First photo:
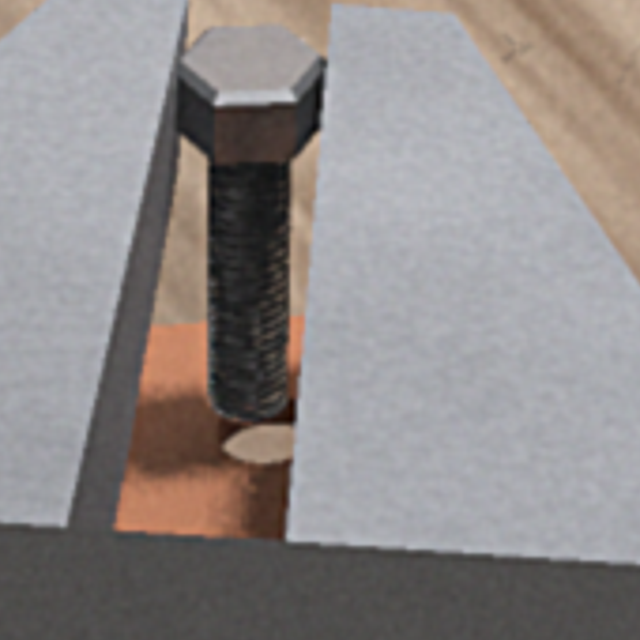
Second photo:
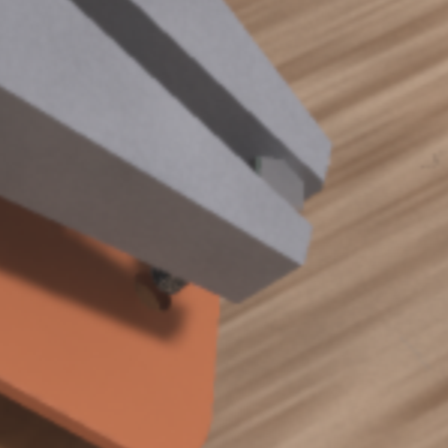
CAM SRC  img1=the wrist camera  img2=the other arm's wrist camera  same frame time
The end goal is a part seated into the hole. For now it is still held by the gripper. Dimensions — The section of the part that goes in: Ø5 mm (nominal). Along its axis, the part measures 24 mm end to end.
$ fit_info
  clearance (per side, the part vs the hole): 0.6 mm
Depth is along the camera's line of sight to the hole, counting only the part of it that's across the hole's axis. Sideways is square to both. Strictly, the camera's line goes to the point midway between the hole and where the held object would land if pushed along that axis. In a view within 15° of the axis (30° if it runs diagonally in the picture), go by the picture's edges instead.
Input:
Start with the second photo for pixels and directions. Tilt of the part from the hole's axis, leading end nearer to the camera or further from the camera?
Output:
further

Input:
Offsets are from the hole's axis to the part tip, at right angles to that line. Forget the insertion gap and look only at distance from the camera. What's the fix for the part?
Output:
Move it toward the camera.

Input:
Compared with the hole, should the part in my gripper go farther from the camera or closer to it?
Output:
It should go closer to the camera.

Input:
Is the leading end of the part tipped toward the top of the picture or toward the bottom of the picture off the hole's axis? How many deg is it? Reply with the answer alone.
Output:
up, 1°
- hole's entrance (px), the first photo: [267, 427]
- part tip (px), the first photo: [247, 398]
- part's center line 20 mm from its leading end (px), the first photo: [250, 121]
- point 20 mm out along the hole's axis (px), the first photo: [251, 153]
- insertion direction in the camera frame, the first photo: [0.01, 0.89, 0.46]
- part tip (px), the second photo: [165, 279]
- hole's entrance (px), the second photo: [152, 291]
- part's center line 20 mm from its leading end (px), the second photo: [260, 199]
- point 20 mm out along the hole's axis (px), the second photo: [248, 207]
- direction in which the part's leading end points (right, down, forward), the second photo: [-0.66, 0.47, 0.58]
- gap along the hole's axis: 2.0 mm
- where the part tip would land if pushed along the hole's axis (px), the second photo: [155, 287]
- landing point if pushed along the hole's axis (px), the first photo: [249, 424]

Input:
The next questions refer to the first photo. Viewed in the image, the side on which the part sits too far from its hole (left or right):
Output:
Left

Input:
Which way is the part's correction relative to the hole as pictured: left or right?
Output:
Right
